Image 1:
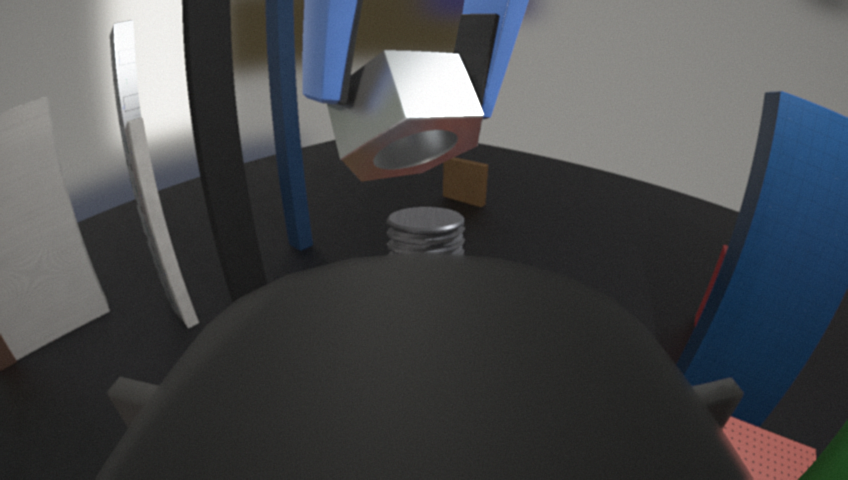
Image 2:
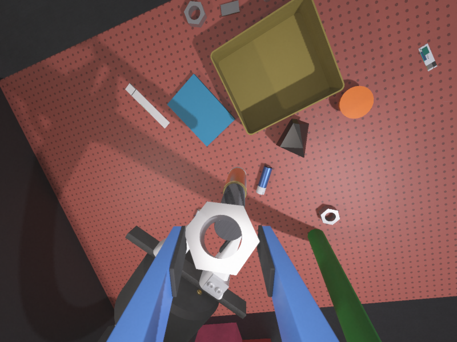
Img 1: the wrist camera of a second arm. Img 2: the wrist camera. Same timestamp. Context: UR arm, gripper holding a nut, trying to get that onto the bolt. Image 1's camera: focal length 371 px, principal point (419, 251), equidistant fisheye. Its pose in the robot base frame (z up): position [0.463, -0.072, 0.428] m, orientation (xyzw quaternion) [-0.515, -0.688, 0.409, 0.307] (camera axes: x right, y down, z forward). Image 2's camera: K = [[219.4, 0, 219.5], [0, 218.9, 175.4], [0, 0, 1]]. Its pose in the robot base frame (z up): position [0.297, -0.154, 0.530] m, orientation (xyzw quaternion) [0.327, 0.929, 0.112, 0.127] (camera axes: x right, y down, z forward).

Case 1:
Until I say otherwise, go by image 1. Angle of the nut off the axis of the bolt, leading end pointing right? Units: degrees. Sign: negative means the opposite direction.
16

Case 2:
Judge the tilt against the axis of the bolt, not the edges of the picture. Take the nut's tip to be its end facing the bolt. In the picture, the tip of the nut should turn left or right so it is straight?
left

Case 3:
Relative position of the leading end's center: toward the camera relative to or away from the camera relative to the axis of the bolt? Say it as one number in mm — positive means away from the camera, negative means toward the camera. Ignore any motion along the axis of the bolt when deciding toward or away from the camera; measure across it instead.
-1

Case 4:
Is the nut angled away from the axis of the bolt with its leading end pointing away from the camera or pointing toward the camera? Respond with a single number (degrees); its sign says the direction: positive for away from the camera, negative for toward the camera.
-28

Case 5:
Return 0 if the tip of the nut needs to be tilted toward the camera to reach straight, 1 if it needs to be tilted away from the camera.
1
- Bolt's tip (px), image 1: (425, 216)
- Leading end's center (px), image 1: (416, 151)
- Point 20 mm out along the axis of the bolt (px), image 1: (425, 149)
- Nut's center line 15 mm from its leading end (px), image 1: (401, 106)
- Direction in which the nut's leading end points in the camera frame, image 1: [0.28, 0.95, -0.10]
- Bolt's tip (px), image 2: (229, 227)
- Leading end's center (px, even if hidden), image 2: (222, 238)
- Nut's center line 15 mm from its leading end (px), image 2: (221, 236)
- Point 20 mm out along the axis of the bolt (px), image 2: (227, 239)
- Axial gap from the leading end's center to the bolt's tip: 20 mm
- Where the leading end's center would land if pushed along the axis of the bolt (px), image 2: (225, 226)
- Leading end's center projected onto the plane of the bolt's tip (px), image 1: (416, 217)
